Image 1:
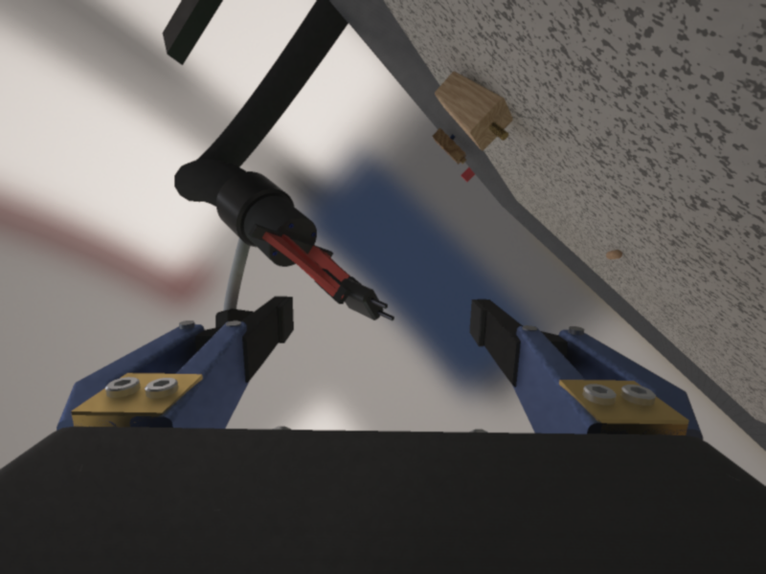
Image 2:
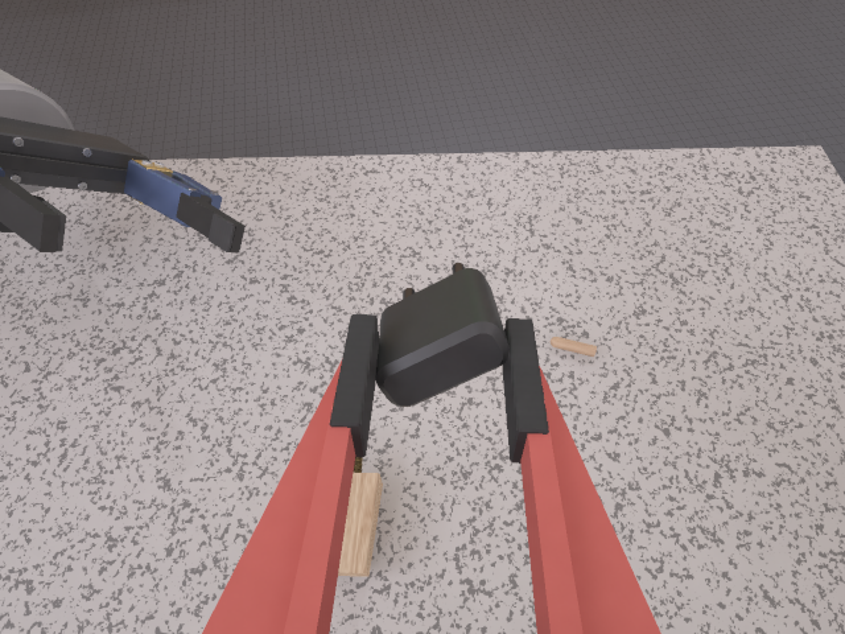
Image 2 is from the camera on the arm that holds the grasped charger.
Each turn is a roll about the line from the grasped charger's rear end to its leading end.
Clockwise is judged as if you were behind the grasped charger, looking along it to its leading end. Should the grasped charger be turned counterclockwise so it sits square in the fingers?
no
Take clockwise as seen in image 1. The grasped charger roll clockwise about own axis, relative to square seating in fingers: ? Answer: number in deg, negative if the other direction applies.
29
